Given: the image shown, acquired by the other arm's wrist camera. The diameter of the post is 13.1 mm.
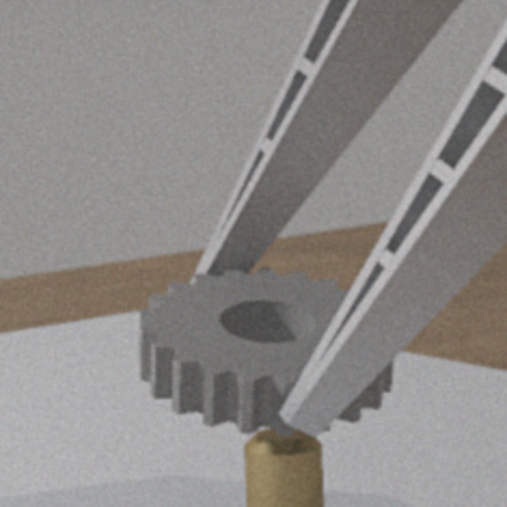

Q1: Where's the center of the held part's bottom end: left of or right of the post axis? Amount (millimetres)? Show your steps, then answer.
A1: Bottom at [264, 370], post at [282, 433]
Gap along the axis ≈ 10.9 mm
Pushed straight on, it lands at [267, 435]
Its miss has a component of 14.9 px left
Scale that way ≈ 6.01 px/mm
Offset = 14.9 / 6.01 = 2.5 mm
Answer: Left, 2.5 mm
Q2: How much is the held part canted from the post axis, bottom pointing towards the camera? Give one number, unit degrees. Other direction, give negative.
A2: -16
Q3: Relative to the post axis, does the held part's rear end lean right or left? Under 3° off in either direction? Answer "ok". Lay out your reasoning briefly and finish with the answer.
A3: Bottom at [264, 370]
10 mm back along its center line: [267, 316]
If it were straight, that would be at [262, 311]
The difference has a component of 5.1 px right
At about 6.09 px/mm, that's 5.1 / 6.09 = 0.8 mm
Its rear end leans asin(0.8 / 10) = 5° that way, so its bottom points left
Answer: Right
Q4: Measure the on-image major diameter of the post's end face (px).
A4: 54 px
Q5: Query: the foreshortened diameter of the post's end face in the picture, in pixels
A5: 13 px
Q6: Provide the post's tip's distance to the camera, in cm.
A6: 27.1 cm
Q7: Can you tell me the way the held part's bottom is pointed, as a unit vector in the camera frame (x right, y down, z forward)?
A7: [-0.01, 0.94, 0.35]
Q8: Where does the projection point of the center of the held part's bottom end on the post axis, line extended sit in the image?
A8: [279, 369]
